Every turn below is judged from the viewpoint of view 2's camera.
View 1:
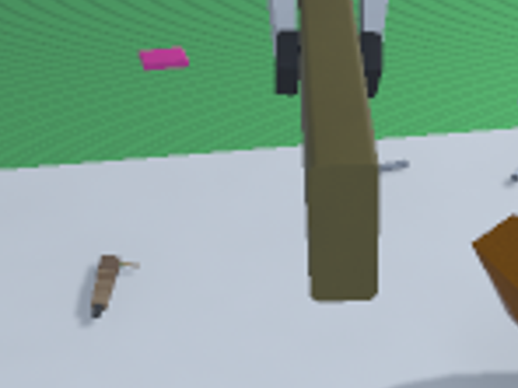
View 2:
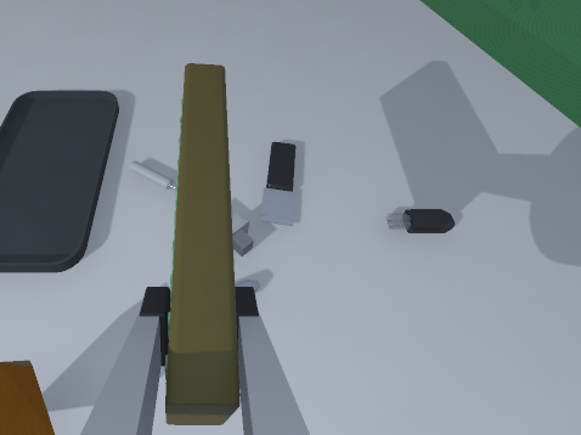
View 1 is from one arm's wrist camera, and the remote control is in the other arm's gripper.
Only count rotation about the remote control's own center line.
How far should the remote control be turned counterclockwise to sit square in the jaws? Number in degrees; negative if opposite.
4

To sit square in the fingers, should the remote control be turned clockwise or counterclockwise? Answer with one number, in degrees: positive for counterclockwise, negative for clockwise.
4

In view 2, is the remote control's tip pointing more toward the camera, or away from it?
Away
